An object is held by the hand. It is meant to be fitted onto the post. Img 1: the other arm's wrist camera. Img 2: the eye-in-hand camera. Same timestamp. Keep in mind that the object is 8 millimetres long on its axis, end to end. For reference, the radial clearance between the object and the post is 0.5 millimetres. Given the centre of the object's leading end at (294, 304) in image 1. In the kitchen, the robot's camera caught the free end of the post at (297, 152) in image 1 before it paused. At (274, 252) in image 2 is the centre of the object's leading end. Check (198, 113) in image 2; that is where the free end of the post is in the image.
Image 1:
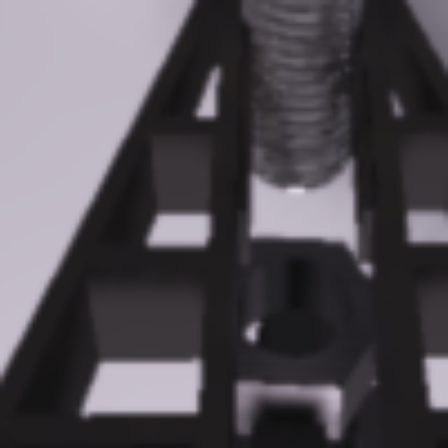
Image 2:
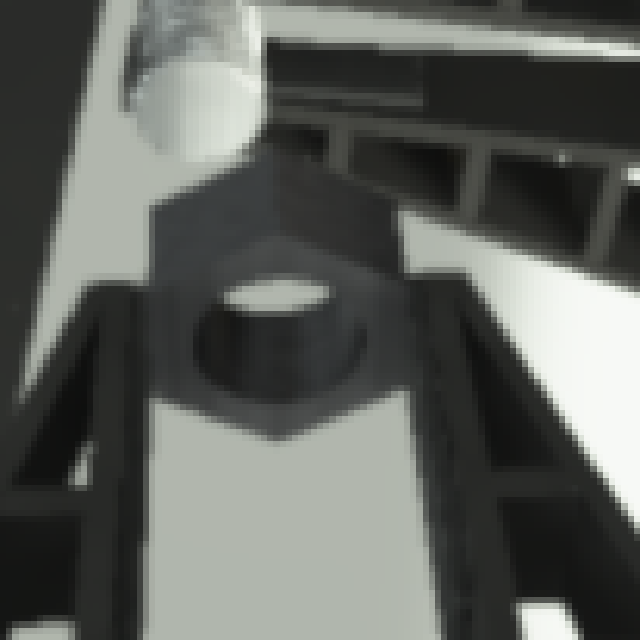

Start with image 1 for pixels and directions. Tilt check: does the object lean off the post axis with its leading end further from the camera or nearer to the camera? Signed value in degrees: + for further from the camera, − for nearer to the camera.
0
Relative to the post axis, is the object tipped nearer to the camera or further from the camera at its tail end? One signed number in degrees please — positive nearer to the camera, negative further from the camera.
0
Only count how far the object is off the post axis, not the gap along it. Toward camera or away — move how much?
5.1 mm away from the camera.
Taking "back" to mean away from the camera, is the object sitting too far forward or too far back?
too far forward
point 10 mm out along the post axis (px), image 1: (295, 224)
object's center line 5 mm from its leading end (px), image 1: (293, 336)
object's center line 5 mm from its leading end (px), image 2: (277, 305)
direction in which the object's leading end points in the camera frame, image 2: [-0.06, -0.60, 0.80]
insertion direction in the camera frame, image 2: [-0.06, -0.60, 0.80]
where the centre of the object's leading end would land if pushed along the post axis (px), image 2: (266, 114)
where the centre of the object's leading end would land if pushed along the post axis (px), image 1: (297, 197)
